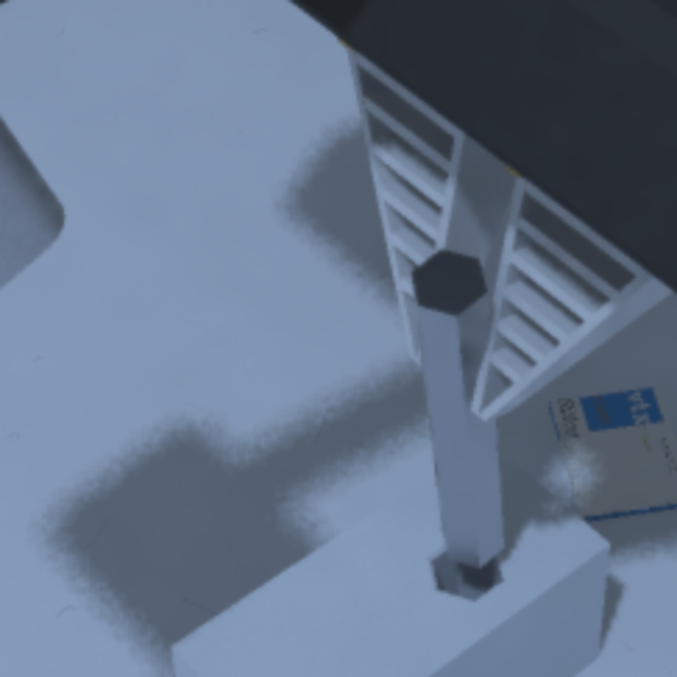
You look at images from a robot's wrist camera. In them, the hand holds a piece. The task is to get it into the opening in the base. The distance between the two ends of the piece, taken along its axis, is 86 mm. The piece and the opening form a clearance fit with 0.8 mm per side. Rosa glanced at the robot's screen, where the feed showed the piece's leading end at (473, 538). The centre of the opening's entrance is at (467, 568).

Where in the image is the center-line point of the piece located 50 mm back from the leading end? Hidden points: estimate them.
(460, 403)

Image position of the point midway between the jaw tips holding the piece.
(458, 384)

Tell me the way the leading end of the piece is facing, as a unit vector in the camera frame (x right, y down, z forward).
[0.00, 0.55, 0.83]

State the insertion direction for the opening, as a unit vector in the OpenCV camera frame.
[-0.05, 0.73, 0.68]

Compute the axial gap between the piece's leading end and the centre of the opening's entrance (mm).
7.4 mm

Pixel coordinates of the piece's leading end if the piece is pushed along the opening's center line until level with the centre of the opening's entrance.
(472, 564)

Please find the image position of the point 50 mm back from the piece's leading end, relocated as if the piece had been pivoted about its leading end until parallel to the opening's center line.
(479, 342)

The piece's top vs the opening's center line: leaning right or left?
Left

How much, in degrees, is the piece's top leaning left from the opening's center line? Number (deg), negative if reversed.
3

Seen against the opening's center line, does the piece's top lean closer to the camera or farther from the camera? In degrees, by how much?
Closer, 14 degrees

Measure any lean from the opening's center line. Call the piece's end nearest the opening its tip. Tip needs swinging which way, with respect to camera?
Toward the camera.
